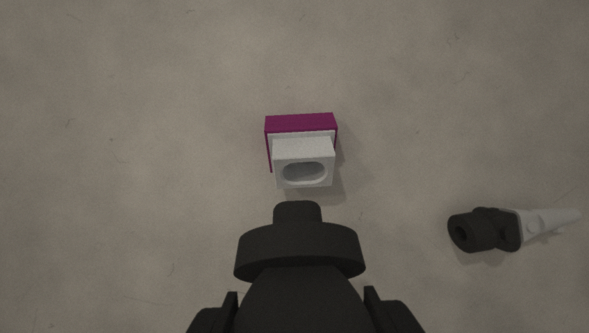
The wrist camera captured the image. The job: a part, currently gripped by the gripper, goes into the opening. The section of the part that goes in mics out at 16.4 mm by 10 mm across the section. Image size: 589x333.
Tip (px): (296, 209)
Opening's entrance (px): (304, 173)
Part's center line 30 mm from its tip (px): (301, 311)
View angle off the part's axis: 55°
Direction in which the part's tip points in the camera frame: [-0.03, -0.69, 0.73]
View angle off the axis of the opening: 46°

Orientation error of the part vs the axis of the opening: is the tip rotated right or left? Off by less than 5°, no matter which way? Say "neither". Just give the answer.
neither

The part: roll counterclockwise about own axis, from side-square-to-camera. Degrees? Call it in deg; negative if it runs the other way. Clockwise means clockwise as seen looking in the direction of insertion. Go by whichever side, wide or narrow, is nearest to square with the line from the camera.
0
